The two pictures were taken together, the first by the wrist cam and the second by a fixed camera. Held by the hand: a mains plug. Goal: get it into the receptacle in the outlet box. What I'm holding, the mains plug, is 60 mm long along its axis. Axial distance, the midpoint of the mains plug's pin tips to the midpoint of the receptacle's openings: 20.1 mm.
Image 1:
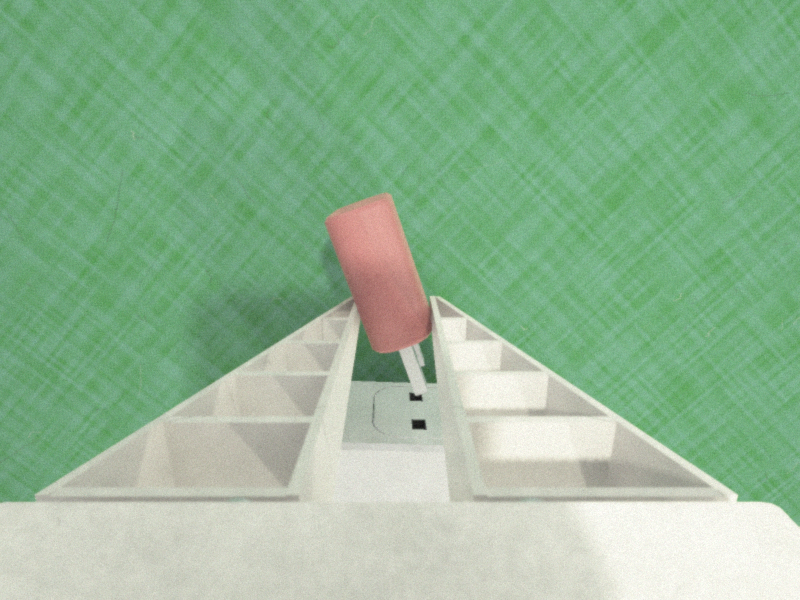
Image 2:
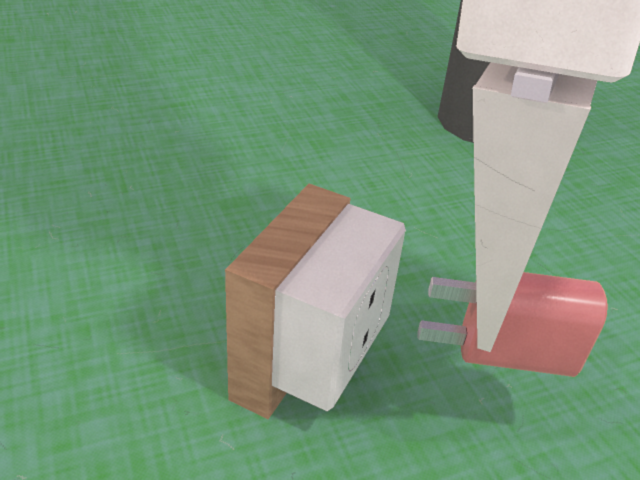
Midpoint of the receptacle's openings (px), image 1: (417, 409)
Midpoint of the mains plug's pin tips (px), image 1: (420, 376)
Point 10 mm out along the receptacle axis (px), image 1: (418, 385)
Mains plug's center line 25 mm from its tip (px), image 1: (396, 308)
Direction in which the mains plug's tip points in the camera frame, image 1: [0.32, 0.91, 0.26]
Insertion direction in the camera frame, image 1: [-0.04, 0.96, 0.28]
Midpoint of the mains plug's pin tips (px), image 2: (424, 309)
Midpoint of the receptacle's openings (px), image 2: (368, 319)
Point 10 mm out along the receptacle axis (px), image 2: (392, 328)
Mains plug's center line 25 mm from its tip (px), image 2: (491, 318)
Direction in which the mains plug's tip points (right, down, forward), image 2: [-0.99, -0.13, 0.02]
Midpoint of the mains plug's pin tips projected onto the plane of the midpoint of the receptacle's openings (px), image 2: (374, 289)
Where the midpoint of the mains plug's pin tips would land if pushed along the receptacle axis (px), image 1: (417, 430)
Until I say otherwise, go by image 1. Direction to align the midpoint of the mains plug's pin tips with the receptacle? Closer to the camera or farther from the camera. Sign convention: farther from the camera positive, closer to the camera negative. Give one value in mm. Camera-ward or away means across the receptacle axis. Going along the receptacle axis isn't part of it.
15.4
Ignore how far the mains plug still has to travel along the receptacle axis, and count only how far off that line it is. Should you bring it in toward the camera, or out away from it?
Out away from it
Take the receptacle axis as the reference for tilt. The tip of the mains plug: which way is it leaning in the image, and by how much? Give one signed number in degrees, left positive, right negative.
-21.5°
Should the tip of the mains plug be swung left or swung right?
It should be swung left.
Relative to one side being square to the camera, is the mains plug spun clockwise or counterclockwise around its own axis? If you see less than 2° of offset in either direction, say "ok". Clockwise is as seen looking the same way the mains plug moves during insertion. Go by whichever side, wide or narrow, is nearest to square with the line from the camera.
Clockwise
